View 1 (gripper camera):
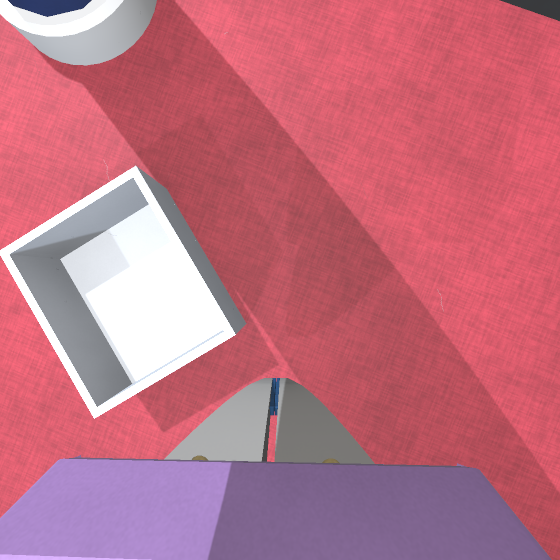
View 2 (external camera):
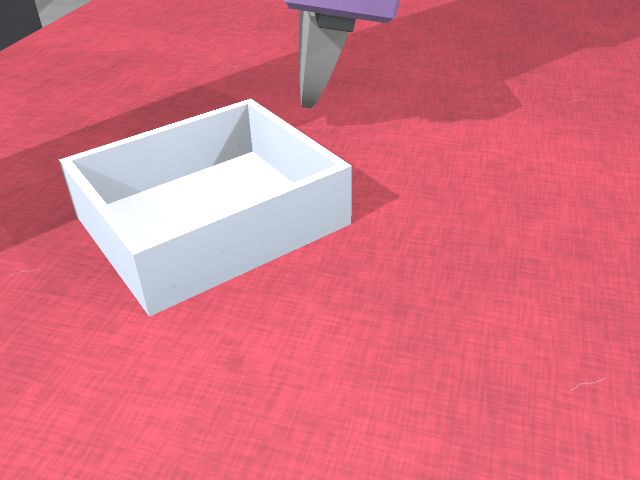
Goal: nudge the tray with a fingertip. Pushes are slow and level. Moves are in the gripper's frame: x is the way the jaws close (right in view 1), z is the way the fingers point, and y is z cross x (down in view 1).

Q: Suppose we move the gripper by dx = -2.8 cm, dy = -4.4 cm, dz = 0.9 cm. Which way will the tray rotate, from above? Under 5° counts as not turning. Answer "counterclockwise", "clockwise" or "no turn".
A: counterclockwise

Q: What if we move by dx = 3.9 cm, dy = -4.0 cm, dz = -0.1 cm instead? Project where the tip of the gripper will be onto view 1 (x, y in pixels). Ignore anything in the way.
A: [356, 307]
